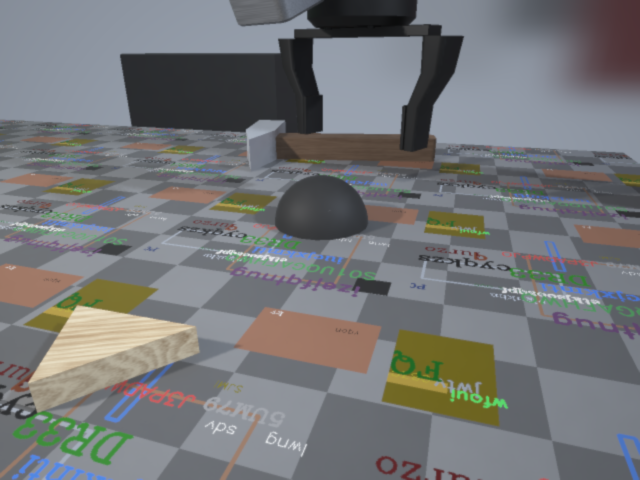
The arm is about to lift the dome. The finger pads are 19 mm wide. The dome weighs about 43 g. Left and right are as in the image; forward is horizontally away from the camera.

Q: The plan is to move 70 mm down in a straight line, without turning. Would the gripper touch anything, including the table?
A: Yes
